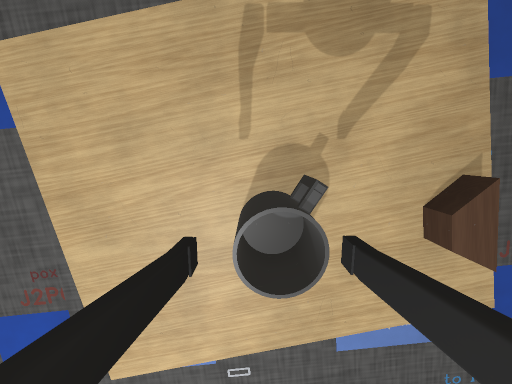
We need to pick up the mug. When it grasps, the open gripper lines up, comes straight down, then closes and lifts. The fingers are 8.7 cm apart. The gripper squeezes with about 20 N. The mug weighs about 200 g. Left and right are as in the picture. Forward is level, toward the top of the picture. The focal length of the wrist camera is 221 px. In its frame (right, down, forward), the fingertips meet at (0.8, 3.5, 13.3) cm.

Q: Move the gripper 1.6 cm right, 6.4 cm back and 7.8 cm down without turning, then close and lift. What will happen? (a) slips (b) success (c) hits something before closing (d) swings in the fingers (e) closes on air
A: a

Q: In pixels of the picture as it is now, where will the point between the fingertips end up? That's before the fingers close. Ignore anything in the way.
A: (278, 276)

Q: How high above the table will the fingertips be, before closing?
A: 4.6 cm

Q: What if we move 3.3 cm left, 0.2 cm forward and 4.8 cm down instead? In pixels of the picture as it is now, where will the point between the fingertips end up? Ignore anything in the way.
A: (224, 223)

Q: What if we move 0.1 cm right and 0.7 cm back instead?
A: (270, 260)

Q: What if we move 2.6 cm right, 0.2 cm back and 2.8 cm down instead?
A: (302, 235)

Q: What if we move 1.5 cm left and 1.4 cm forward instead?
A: (244, 226)
